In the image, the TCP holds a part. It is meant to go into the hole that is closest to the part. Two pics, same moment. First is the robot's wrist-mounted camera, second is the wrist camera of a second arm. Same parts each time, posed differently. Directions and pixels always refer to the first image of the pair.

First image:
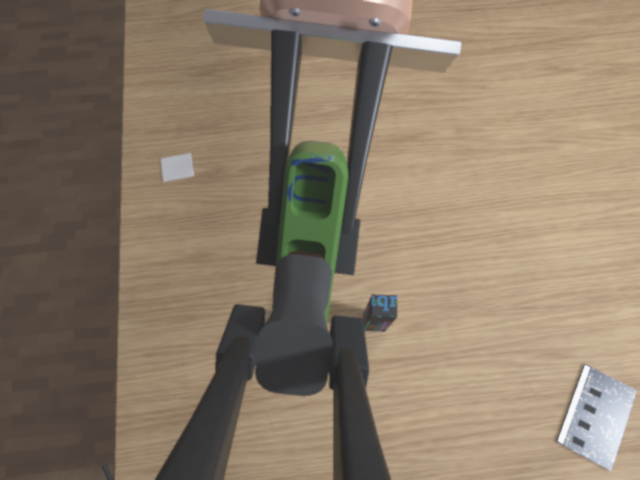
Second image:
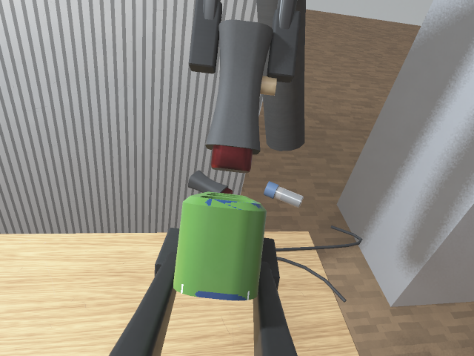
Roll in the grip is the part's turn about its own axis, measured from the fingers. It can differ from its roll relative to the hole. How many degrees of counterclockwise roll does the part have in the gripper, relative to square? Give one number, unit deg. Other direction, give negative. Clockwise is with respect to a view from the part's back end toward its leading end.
0

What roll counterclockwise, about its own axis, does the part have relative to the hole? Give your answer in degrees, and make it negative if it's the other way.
0

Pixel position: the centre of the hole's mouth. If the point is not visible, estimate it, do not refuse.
(304, 265)

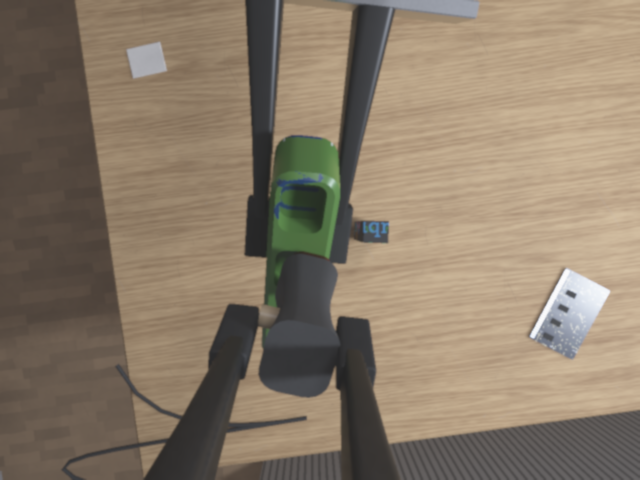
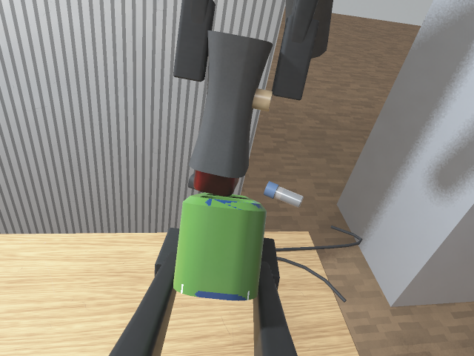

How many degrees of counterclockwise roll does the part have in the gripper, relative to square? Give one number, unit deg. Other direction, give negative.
-7

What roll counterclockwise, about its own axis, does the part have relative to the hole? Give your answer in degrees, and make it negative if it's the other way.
-7

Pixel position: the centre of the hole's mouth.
(295, 271)
